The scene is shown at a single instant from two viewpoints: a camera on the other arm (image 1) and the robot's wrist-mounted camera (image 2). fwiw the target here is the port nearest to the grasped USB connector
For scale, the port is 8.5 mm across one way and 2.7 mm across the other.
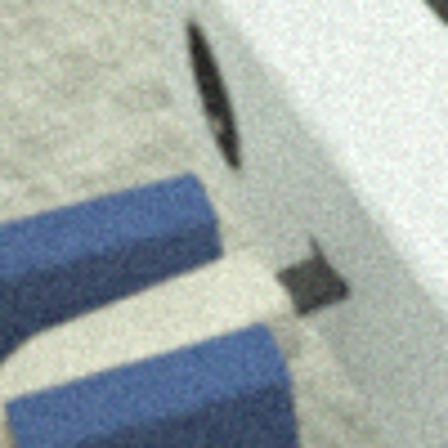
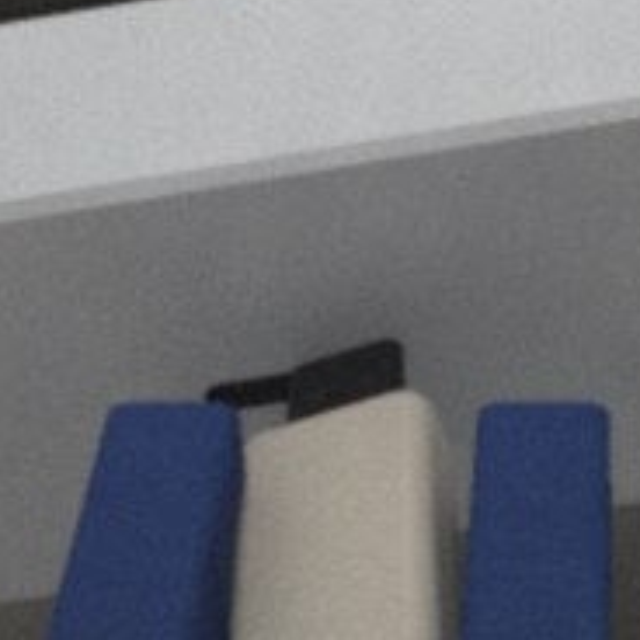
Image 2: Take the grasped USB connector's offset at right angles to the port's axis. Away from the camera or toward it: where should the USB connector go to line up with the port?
Away from it
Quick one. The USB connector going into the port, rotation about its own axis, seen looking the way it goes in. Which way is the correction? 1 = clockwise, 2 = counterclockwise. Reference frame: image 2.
1
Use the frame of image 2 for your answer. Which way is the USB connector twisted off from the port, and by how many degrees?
Counterclockwise, 6°
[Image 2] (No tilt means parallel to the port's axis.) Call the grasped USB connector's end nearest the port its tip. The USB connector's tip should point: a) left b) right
b
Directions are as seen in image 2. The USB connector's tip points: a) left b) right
a
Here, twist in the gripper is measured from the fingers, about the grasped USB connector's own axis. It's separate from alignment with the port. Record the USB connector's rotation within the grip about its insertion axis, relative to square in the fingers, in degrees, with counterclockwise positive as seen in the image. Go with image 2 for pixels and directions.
+16°
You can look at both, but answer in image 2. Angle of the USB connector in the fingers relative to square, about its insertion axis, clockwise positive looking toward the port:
-16°
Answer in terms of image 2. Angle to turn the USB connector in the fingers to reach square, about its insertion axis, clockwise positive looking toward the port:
+16°
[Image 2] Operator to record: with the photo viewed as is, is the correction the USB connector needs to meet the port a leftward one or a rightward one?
Leftward
